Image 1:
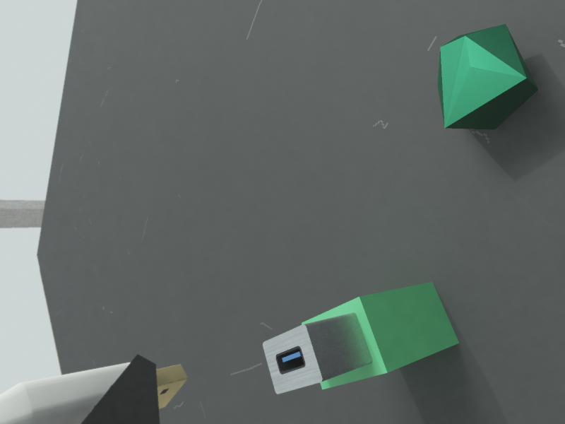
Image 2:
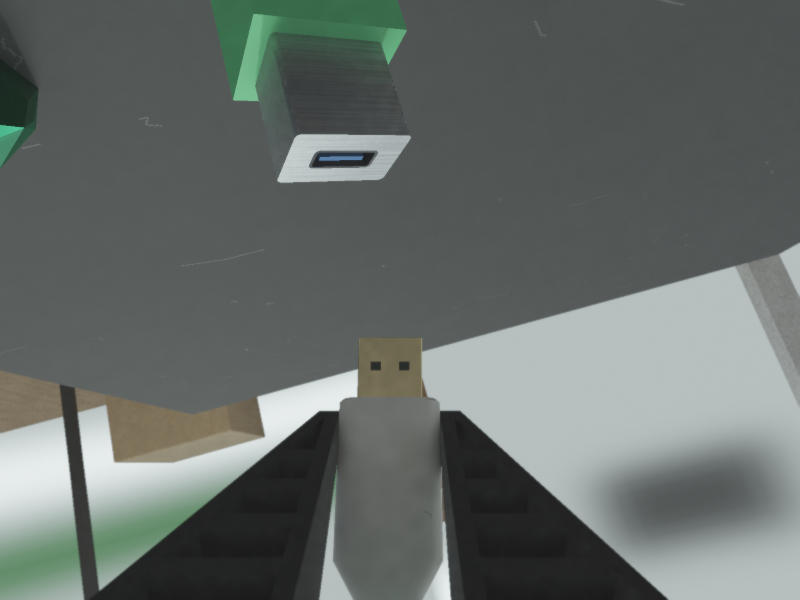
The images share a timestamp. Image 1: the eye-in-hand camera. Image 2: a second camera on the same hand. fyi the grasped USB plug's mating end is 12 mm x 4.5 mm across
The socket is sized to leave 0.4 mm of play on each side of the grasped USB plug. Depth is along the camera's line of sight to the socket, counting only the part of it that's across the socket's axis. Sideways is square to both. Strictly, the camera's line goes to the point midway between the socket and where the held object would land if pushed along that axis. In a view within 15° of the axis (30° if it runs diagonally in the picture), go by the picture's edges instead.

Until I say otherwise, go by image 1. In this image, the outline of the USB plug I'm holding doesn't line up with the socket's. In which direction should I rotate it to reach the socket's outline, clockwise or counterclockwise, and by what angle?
Clockwise, 24°.

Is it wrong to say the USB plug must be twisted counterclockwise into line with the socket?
Yes

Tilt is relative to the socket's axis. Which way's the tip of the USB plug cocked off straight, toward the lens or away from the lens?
Away

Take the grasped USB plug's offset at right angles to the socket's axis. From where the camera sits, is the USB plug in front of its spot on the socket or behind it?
behind

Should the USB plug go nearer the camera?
Yes
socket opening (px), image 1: (290, 360)
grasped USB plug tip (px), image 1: (173, 385)
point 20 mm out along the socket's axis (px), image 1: (237, 376)
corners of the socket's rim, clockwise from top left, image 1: (276, 356), (299, 347), (304, 364), (281, 372)
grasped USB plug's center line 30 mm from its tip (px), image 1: (56, 416)
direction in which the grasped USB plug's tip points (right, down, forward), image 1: [0.56, 0.14, 0.81]
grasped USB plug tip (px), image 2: (390, 340)
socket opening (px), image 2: (343, 159)
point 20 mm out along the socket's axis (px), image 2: (367, 246)
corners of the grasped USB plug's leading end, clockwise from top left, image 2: (358, 336), (421, 336), (421, 344), (360, 344)
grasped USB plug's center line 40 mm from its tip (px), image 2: (388, 568)
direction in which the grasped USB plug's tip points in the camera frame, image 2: [0.00, -0.92, 0.39]
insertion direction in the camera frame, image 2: [-0.27, -0.93, 0.26]
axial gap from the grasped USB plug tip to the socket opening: 0.0390 m
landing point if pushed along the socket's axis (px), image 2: (342, 165)
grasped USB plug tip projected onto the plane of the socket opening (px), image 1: (286, 352)
